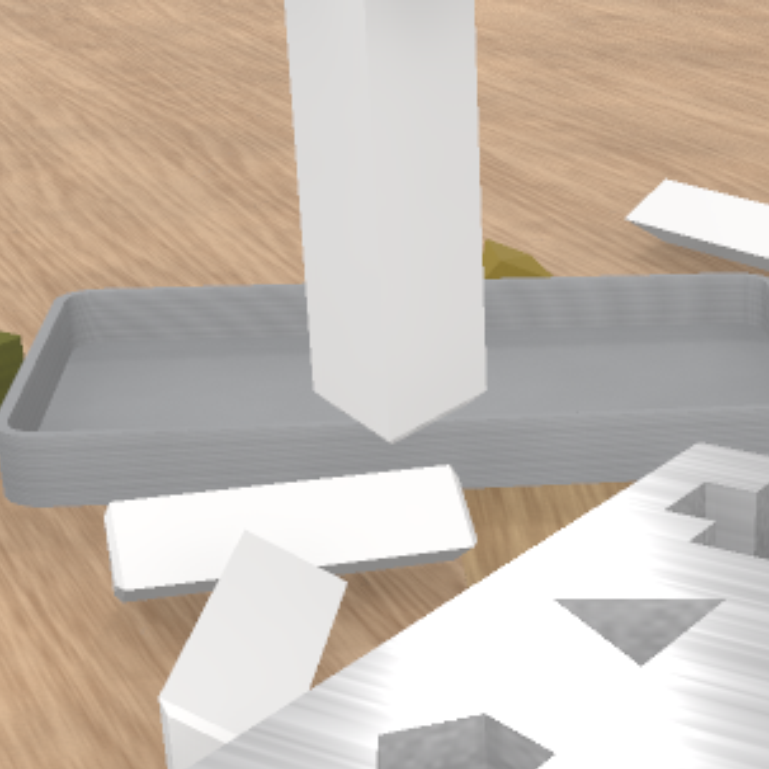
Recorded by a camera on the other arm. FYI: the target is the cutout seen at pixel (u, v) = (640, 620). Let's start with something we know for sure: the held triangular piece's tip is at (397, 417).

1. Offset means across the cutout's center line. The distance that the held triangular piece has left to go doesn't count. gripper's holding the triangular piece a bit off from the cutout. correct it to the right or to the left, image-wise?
to the right
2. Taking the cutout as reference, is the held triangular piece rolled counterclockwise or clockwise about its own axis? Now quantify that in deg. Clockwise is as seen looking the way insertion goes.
2 deg counterclockwise
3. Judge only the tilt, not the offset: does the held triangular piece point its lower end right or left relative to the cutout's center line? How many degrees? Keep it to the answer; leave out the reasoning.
0 deg
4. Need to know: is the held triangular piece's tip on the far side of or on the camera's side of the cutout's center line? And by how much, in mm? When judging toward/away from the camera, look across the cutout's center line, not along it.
7 mm to the camera's side
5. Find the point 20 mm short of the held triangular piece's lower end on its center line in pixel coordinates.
(387, 227)
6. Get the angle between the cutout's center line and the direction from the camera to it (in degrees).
64
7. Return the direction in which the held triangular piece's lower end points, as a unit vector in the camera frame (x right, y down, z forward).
[-0.02, 0.90, 0.44]
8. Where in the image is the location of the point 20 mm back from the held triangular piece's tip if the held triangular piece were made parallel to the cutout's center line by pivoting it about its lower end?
(387, 227)
